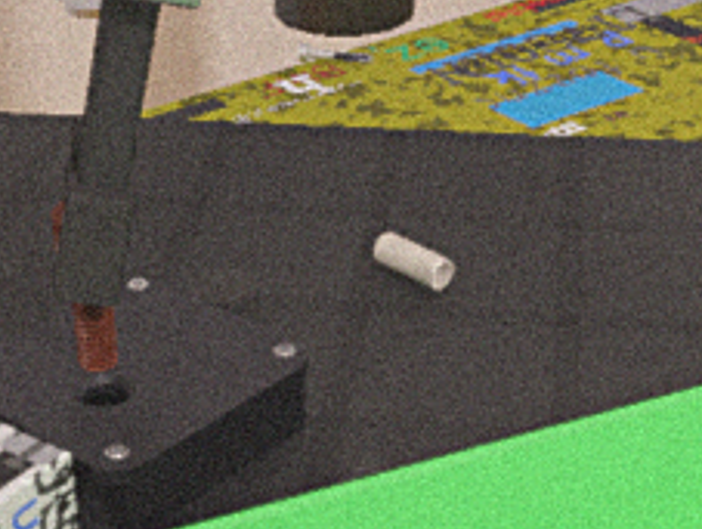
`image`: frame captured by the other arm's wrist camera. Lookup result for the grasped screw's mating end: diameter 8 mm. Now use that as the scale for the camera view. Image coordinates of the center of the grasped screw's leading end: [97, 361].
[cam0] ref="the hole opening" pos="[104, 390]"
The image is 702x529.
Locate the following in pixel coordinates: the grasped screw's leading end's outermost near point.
[98, 372]
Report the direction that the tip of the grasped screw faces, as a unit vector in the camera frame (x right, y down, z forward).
[0.05, 0.80, 0.60]
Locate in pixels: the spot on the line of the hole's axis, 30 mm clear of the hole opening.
[93, 254]
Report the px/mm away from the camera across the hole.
2.7
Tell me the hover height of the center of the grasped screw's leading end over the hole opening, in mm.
6.6 mm
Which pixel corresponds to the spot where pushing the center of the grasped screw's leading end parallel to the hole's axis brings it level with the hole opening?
[100, 390]
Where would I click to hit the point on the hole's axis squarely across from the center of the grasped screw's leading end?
[102, 361]
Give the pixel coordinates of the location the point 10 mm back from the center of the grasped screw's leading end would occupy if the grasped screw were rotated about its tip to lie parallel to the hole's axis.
[94, 316]
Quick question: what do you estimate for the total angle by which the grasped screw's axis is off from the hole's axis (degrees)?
0.0°
